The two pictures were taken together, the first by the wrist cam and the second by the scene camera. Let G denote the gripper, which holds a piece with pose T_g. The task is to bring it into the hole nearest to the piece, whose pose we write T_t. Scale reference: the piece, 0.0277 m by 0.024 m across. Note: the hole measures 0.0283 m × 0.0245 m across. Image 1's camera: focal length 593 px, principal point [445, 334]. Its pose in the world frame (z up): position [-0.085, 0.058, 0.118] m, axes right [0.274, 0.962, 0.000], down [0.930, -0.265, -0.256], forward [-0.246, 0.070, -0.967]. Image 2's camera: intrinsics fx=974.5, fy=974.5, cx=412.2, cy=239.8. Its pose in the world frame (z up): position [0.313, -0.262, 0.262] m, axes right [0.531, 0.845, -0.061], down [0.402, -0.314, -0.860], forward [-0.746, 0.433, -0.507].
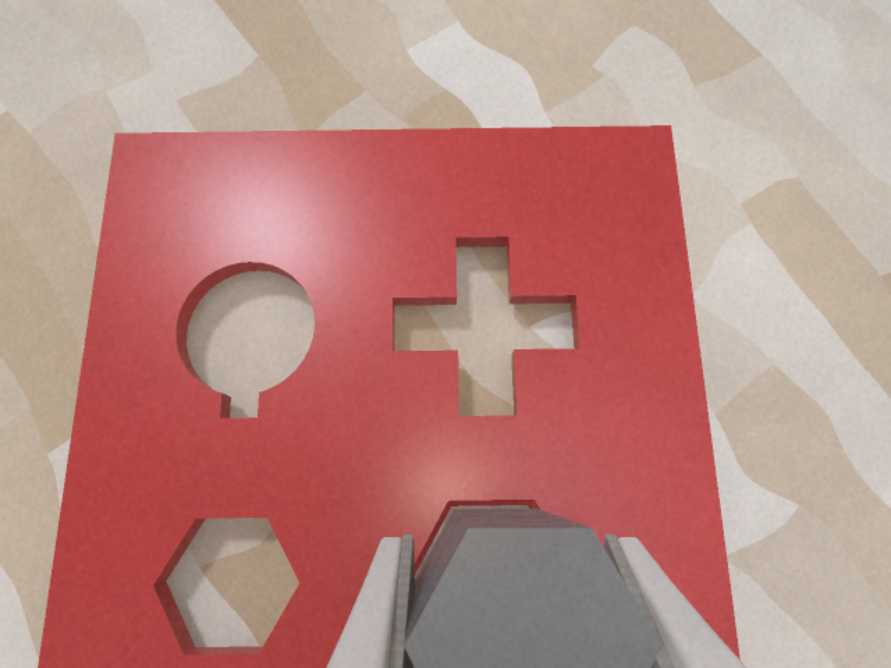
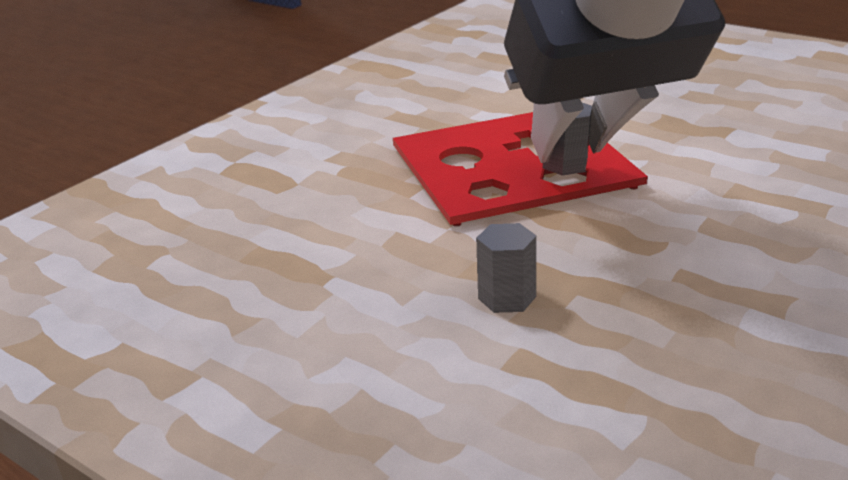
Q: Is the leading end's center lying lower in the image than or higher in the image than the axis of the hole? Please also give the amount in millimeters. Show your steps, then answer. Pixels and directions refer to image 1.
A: Leading end at [496, 585], hole at [494, 579]
Gap along the axis ≈ 5.9 mm
Pushed straight in, it lands at [494, 579]
Its miss has a component of 0.0 px up in the image
Scale that way ≈ 6.23 px/mm
Offset = 0.0 / 6.23 = 0.0 mm
Answer: 0.0 mm

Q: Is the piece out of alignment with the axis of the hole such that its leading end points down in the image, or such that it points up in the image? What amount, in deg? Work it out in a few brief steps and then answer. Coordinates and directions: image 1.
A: Leading end at [496, 585]
30 mm back along its center line: [527, 635]
If it were straight, that would be at [518, 625]
The difference has a component of 10.1 px down in the image
At about 9.64 px/mm, that's 10.1 / 9.64 = 1.0 mm
Its back end leans asin(1.0 / 30) = 2° that way, so its leading end points up in the image
Answer: Up, 2°

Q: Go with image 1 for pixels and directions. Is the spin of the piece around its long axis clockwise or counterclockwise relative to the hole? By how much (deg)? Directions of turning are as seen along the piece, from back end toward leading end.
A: Clockwise, 1°
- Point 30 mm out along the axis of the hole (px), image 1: [513, 614]
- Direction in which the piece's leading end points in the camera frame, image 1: [-0.03, 0.22, 0.97]
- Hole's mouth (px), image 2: [564, 173]
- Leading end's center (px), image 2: [564, 164]
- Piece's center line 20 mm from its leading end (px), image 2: [567, 132]
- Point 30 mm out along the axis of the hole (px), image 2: [565, 125]
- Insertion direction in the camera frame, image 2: [0.06, 0.86, 0.51]
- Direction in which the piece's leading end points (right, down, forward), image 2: [0.02, 0.85, 0.53]
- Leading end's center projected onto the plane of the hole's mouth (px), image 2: [564, 173]
